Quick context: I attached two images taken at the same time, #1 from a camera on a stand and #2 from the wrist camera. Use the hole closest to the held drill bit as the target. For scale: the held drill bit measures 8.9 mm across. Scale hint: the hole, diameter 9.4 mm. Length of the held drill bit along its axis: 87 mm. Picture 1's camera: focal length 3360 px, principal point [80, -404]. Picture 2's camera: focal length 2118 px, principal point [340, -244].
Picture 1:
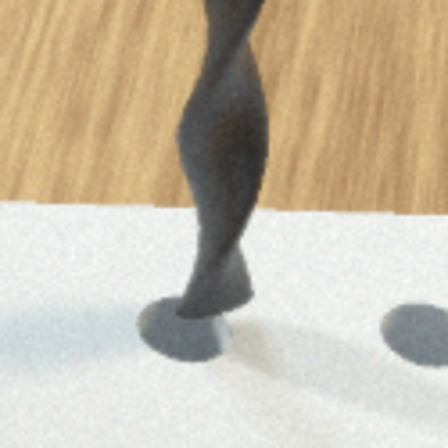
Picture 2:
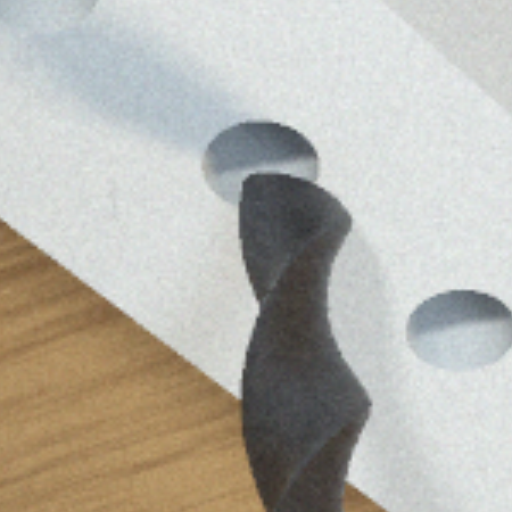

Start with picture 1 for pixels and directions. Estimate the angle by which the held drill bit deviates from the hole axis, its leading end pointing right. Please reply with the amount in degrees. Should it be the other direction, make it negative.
8
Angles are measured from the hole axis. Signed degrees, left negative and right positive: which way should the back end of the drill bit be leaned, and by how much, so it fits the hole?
+8°
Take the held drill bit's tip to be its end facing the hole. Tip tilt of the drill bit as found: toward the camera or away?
As found, the tip is tilted 7° toward the camera.
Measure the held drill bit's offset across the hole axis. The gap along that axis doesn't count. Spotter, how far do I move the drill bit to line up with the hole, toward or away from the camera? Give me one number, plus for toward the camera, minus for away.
+2 mm
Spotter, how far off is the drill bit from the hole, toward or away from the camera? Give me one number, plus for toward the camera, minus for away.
-2 mm
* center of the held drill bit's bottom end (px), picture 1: [215, 303]
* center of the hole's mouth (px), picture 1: [184, 329]
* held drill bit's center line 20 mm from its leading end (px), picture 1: [223, 123]
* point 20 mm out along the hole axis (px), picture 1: [217, 168]
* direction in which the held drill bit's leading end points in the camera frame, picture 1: [-0.03, 0.93, 0.36]
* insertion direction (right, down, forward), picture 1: [-0.14, 0.86, 0.49]
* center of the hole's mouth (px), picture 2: [260, 166]
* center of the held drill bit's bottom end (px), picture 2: [294, 199]
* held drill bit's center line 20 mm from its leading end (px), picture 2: [303, 354]
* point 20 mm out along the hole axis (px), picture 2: [251, 354]
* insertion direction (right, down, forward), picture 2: [0.00, -0.50, 0.86]
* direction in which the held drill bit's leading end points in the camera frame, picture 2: [-0.05, -0.35, 0.94]
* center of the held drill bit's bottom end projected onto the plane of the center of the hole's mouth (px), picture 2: [295, 179]
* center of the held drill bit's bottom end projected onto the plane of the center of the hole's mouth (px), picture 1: [211, 321]
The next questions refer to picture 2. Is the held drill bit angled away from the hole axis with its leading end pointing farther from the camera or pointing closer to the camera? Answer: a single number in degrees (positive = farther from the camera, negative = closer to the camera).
10
